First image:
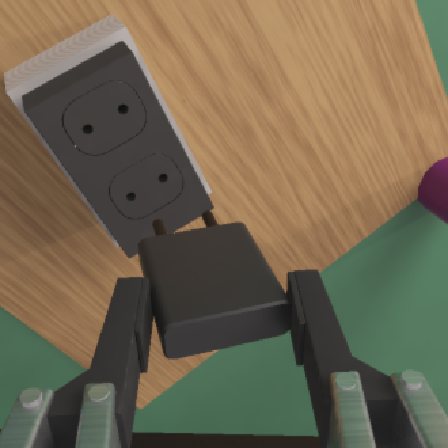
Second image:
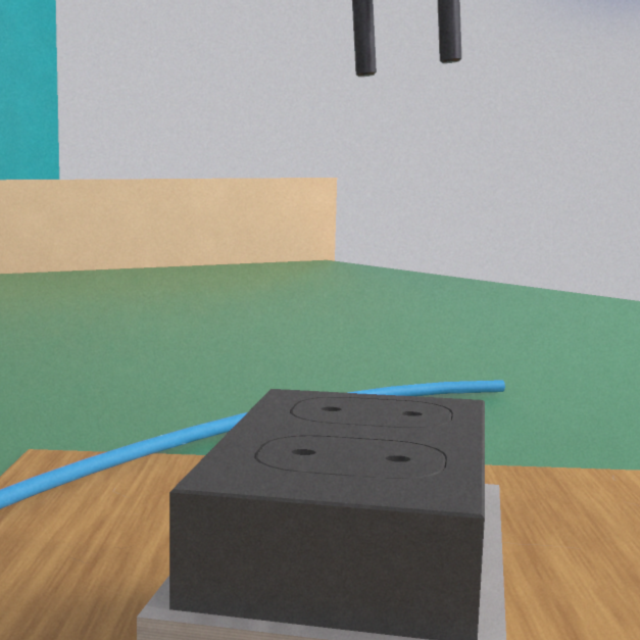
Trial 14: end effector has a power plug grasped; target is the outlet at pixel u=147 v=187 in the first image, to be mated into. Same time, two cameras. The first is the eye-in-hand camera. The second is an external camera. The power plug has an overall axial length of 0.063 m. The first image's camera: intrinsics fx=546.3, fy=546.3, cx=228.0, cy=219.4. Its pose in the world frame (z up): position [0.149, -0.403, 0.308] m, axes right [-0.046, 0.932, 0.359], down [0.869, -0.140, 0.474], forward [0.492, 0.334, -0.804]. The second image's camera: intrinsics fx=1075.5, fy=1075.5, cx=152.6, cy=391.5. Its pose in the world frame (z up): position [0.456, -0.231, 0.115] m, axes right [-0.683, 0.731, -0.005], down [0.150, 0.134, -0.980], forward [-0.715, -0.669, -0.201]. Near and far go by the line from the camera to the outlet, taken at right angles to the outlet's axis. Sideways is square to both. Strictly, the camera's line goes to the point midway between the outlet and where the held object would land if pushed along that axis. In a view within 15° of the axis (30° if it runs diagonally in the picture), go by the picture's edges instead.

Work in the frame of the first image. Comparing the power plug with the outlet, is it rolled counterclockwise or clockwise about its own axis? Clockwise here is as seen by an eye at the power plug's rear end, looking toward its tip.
Clockwise
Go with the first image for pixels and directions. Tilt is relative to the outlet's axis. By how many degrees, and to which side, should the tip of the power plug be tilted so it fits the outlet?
5° to the left
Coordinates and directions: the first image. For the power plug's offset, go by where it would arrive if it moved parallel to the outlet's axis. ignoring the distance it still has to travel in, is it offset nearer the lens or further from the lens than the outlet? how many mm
nearer the lens, 23.6 mm
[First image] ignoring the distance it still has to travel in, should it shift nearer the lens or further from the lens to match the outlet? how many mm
further from the lens, 23.6 mm
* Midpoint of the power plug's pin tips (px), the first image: [182, 218]
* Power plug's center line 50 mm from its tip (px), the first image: [217, 302]
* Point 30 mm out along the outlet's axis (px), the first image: [162, 214]
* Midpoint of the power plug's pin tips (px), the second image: [407, 69]
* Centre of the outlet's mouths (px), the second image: [350, 455]
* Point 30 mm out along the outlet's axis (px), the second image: [355, 308]
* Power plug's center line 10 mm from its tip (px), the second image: [405, 19]
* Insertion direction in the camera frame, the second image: [0.00, 0.98, 0.20]
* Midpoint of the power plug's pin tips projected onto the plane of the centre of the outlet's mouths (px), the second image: [392, 431]
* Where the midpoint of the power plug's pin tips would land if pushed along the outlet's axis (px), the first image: [136, 144]
